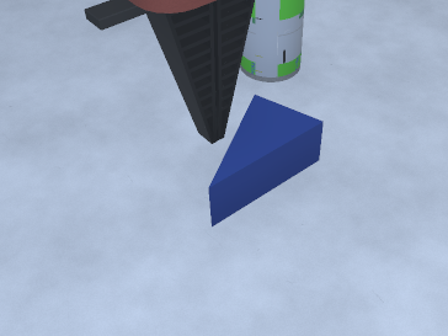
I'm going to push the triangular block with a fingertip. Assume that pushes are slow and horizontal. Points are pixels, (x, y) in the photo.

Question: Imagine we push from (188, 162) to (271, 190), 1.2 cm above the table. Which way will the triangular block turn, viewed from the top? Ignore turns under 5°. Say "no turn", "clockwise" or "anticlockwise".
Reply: anticlockwise
